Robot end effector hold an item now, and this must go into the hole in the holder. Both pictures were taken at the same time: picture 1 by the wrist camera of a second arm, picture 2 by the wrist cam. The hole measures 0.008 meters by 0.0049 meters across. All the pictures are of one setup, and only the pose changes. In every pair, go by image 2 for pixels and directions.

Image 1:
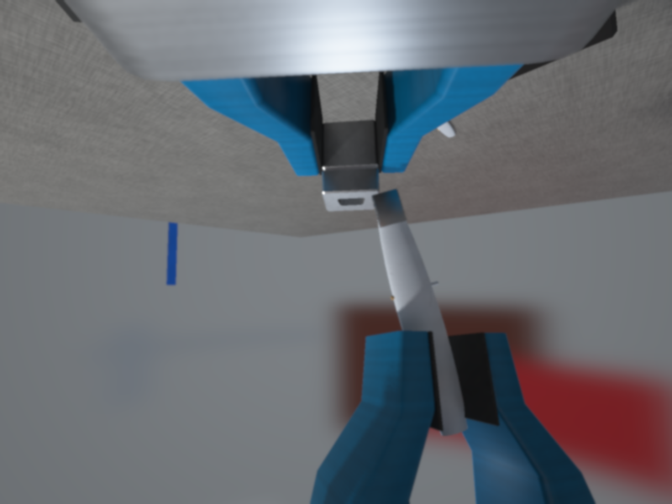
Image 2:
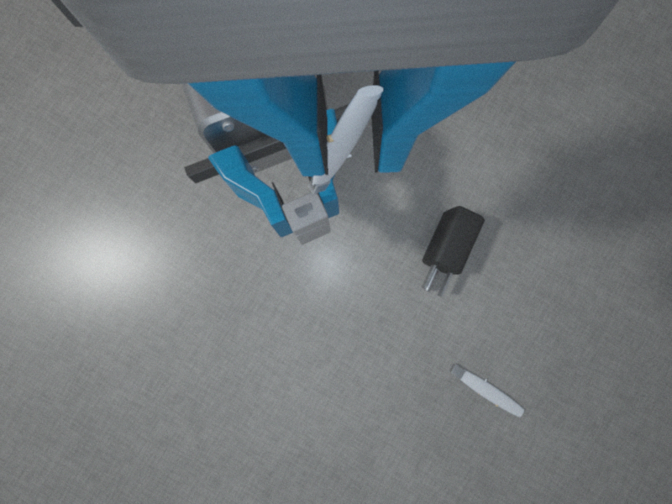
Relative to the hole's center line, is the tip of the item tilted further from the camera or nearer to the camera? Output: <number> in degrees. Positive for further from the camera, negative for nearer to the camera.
9
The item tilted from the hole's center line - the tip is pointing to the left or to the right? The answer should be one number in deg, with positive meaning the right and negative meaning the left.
-15
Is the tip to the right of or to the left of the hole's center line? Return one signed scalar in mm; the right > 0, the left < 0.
8.0
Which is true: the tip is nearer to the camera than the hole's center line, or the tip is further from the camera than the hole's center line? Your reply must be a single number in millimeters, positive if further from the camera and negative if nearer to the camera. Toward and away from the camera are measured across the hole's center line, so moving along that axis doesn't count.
7.6

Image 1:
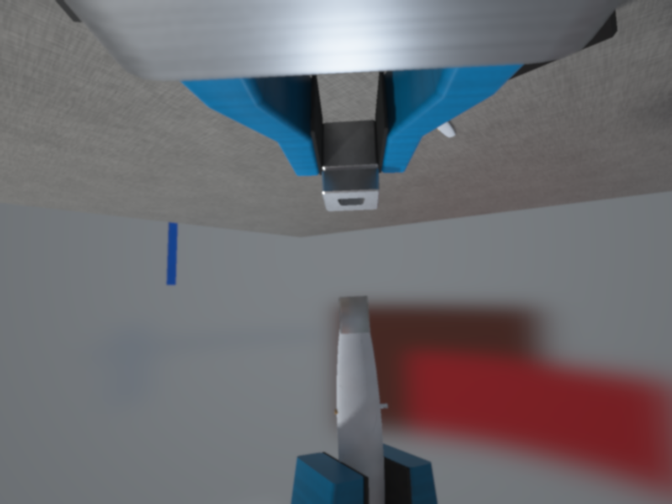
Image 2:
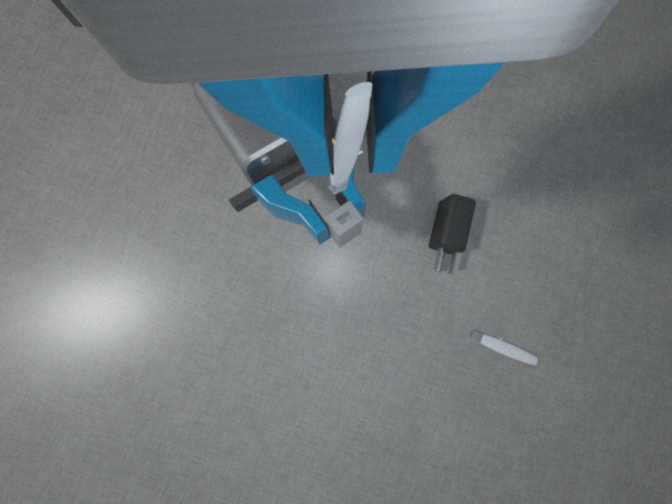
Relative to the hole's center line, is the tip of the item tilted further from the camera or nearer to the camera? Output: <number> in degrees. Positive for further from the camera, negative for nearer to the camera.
6
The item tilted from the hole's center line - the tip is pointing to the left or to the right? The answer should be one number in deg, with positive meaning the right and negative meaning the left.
-5
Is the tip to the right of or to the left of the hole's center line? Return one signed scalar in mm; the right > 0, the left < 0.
-2.3
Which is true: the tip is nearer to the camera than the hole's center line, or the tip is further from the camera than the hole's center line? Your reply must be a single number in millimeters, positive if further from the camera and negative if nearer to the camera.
3.2

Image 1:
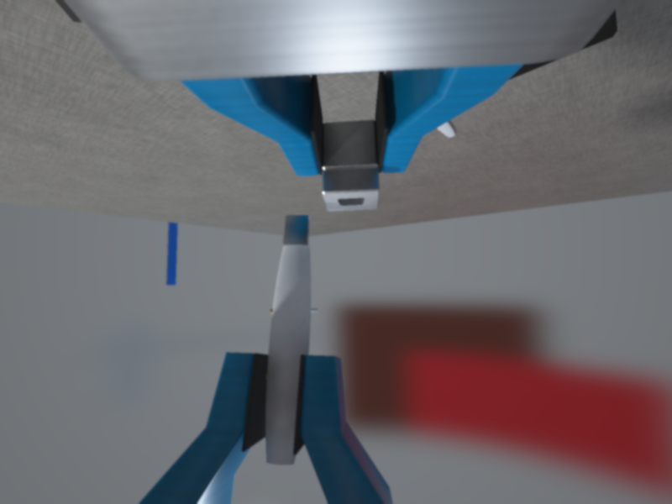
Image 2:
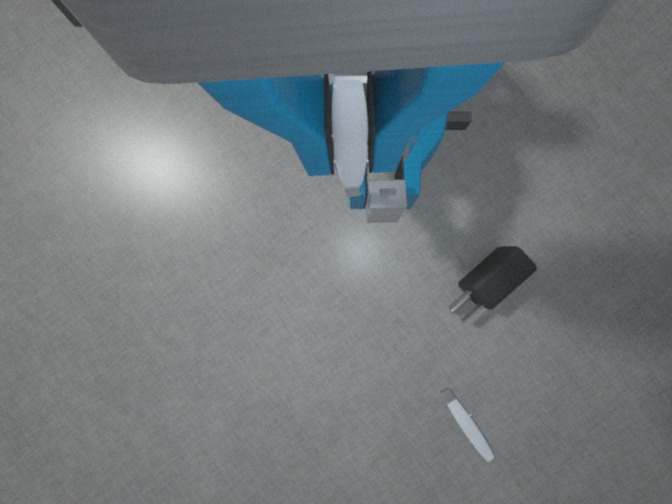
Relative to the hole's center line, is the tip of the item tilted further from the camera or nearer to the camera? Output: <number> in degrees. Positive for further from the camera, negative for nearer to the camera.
1
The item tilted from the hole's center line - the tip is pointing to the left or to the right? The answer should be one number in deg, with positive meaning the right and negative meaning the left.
3
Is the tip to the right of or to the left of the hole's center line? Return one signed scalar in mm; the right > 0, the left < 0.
-15.0
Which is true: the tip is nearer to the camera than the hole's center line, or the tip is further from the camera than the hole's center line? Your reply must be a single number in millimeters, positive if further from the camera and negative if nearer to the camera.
-4.4

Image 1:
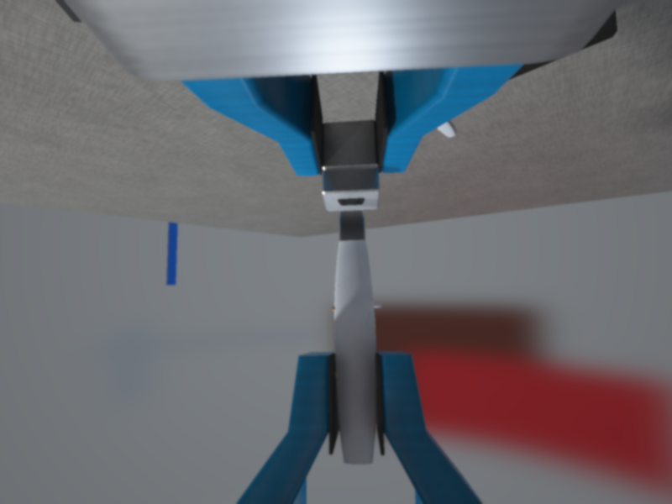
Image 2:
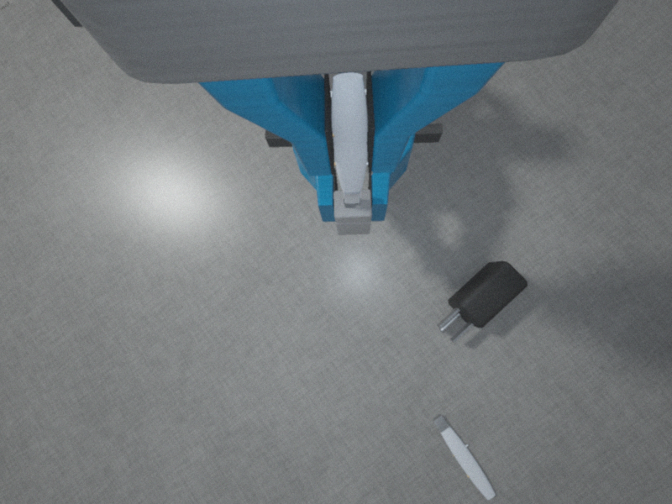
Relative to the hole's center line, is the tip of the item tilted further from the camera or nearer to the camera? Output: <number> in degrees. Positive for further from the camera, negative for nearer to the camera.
0
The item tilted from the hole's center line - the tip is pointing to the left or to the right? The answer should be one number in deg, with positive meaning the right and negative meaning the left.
0
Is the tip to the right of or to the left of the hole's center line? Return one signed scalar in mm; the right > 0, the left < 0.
0.0
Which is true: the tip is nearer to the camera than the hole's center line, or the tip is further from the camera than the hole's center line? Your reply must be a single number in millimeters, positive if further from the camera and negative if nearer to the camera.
0.0
